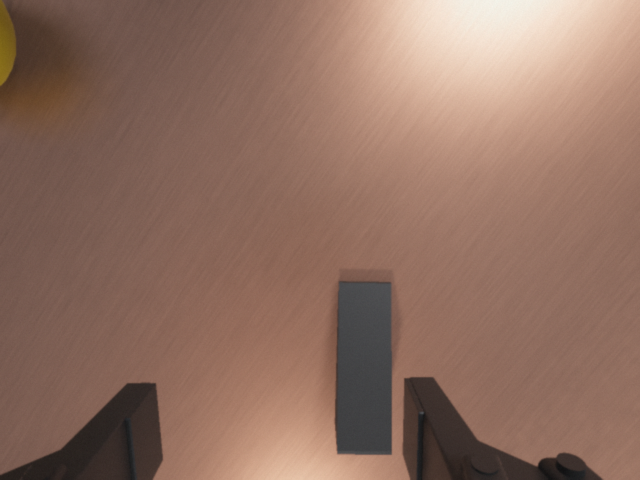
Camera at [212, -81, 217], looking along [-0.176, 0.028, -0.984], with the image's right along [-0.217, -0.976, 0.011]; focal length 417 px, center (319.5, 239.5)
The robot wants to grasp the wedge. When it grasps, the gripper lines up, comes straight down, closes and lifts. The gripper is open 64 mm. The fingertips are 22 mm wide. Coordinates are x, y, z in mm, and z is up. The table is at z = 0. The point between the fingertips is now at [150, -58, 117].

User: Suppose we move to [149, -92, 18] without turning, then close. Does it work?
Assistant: No.
